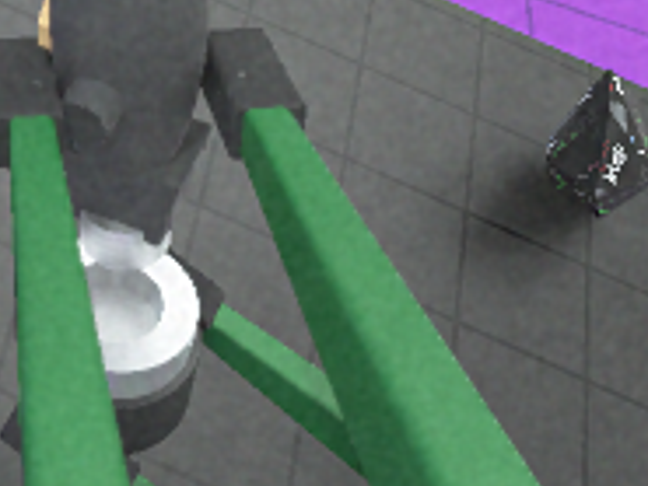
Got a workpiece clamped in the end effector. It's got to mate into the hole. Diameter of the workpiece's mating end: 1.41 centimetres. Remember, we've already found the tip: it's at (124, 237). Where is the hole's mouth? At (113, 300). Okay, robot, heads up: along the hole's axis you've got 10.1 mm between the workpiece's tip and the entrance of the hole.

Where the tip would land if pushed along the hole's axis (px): (119, 274)
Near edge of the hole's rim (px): (108, 341)
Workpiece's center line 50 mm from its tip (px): (128, 2)

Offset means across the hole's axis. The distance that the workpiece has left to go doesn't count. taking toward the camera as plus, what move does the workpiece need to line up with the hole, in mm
+5.3 mm
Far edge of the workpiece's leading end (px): (128, 204)
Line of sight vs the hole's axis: 35 degrees
